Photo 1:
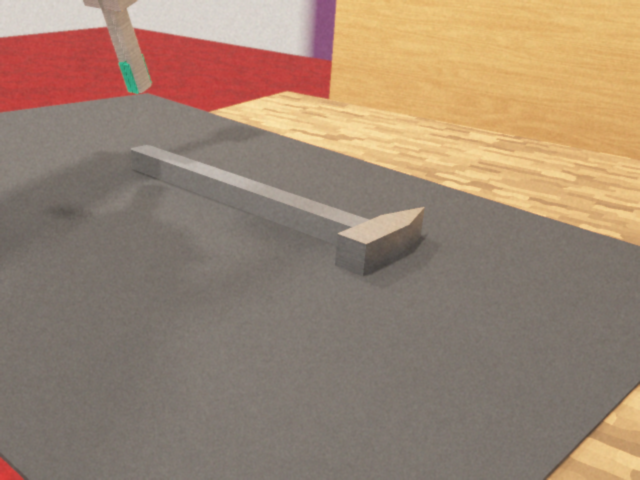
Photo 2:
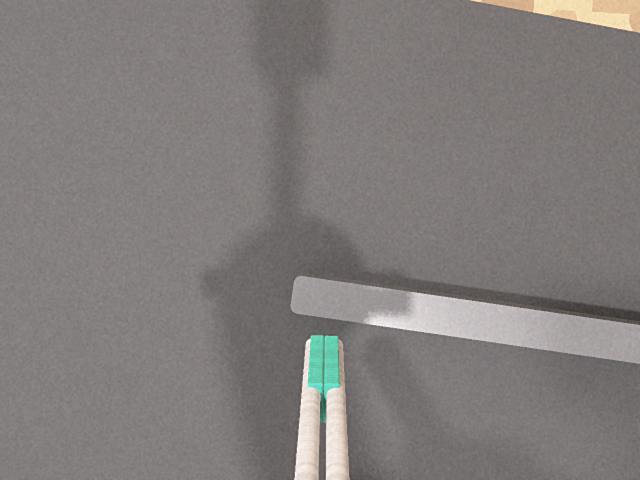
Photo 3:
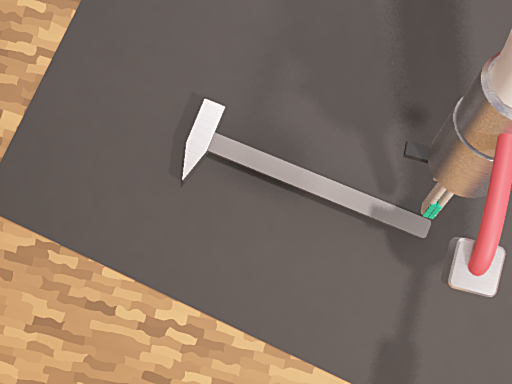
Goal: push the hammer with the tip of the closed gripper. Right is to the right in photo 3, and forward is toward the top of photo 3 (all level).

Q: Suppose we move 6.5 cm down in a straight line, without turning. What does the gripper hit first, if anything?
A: The hammer
